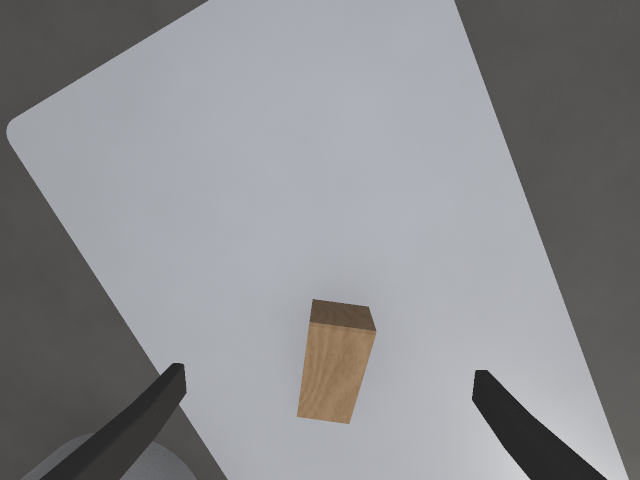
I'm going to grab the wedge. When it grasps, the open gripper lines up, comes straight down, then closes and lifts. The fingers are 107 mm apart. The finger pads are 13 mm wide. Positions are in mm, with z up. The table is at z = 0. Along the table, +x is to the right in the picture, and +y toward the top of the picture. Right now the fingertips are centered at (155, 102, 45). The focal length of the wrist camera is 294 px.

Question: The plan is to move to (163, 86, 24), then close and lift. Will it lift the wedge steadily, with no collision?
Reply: No

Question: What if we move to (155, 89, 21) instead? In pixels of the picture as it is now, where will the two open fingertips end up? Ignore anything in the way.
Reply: (212, 371) and (445, 377)

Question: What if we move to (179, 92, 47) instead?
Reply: (246, 408) and (538, 416)

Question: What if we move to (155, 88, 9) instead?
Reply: (222, 356) and (435, 361)

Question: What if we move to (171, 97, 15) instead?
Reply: (247, 348) and (474, 352)
